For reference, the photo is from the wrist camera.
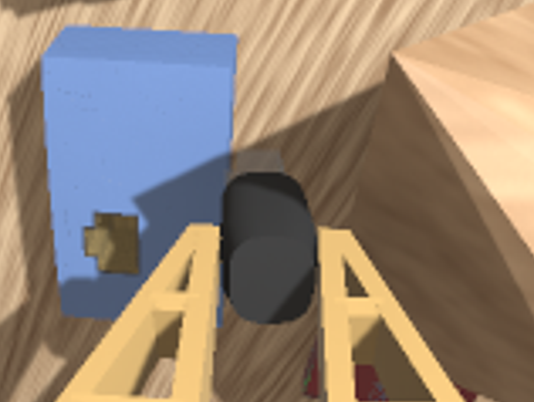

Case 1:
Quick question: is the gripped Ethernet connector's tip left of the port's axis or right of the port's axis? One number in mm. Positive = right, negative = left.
22.0

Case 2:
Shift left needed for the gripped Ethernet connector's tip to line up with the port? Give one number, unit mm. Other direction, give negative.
22.0

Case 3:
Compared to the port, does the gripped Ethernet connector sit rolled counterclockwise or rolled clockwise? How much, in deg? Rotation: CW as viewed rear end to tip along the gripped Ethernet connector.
2° counterclockwise

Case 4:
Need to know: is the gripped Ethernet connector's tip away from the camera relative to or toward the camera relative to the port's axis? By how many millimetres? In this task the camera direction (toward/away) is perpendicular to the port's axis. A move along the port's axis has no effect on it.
21.1 mm toward

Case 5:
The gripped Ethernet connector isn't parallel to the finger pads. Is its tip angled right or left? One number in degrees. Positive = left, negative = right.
4

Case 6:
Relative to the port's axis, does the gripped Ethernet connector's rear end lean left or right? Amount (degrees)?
1° right

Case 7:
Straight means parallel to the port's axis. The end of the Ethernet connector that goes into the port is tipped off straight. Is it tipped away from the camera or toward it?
away
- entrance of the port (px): (117, 244)
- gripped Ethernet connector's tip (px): (258, 184)
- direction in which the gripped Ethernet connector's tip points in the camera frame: [-0.12, -0.25, 0.96]
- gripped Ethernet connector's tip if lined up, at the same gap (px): (112, 259)
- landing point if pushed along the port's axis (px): (259, 170)
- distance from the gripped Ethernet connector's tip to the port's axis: 30.5 mm
